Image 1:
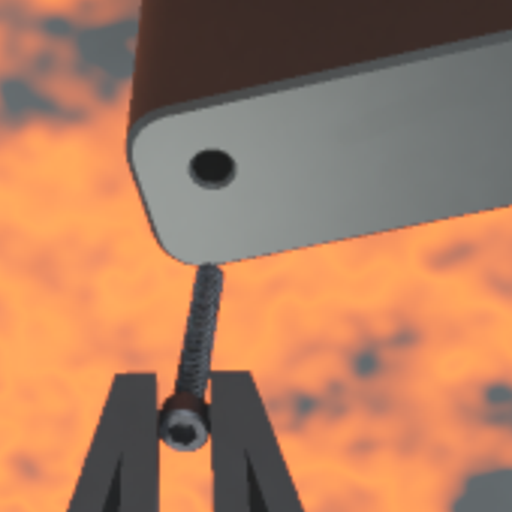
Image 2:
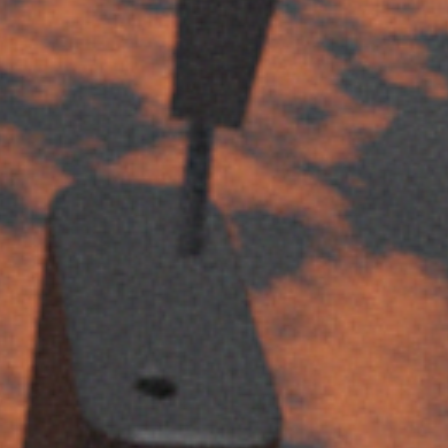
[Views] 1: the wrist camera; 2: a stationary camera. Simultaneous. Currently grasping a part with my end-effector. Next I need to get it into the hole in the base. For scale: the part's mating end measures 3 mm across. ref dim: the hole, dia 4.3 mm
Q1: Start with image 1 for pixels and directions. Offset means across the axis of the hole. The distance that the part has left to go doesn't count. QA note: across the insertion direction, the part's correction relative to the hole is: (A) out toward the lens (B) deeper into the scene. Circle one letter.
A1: A
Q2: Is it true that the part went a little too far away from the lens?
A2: Yes
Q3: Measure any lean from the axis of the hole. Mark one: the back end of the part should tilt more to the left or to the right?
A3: right
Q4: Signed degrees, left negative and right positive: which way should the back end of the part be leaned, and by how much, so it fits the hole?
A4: +5°
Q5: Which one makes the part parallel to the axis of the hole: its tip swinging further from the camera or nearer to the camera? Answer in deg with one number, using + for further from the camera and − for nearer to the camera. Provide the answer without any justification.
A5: -2
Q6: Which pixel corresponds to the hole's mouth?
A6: (212, 169)
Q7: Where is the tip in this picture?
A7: (210, 273)
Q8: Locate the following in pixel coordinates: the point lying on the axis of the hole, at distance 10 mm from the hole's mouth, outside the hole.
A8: (211, 223)
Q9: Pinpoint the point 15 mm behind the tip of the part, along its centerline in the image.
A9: (193, 369)
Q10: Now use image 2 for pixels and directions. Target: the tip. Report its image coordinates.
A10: (189, 253)
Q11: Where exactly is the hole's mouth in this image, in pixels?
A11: (156, 384)
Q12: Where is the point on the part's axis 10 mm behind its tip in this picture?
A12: (197, 172)
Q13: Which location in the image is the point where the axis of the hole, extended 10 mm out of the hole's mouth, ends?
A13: (168, 304)
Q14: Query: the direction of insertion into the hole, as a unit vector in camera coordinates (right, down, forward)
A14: [-0.08, 0.90, 0.42]
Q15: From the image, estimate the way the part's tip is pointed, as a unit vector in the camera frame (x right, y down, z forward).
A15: [-0.02, 0.87, 0.49]
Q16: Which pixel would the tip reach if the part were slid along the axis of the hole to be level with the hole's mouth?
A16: (169, 386)
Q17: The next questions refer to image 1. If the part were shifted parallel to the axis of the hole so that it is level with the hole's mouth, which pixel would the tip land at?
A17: (212, 179)
